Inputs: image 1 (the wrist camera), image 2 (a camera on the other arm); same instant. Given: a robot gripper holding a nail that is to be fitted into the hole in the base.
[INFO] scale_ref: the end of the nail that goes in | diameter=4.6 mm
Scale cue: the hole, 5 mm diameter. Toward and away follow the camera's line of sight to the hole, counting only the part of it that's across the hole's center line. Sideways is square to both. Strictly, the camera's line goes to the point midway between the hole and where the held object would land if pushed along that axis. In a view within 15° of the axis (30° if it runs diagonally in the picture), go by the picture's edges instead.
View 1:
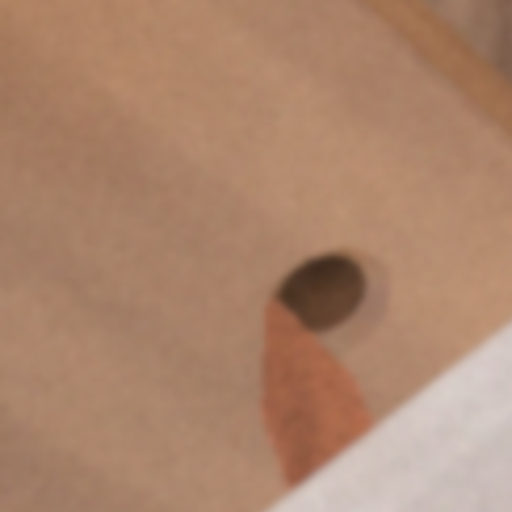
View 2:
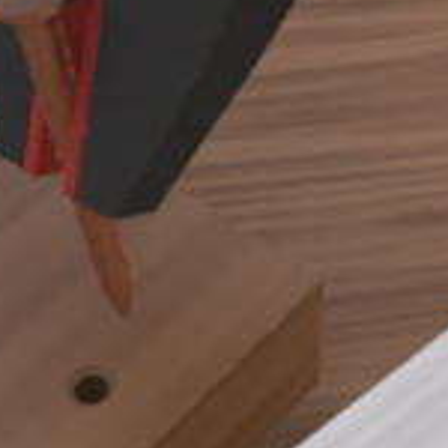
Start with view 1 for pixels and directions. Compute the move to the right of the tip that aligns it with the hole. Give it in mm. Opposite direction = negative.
2

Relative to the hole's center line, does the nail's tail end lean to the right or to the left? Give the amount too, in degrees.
7° left

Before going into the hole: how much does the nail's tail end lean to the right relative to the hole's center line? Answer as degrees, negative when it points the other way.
-7

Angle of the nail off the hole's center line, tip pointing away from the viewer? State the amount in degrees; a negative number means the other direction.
-2

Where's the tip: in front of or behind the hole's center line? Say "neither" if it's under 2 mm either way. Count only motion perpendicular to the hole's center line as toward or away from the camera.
In front
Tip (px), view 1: (272, 305)
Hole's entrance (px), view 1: (328, 305)
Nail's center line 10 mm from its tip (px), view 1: (329, 450)
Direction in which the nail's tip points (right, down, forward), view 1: [-0.31, -0.62, 0.72]
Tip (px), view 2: (126, 318)
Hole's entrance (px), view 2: (90, 385)
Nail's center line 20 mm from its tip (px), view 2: (93, 208)
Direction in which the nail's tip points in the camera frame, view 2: [0.07, 0.63, 0.77]
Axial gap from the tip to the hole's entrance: 7 mm
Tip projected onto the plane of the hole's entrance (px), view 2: (132, 347)
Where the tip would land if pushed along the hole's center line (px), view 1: (225, 228)

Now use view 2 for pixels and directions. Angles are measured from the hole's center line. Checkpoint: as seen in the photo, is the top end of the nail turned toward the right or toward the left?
left

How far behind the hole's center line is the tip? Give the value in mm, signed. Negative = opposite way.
5
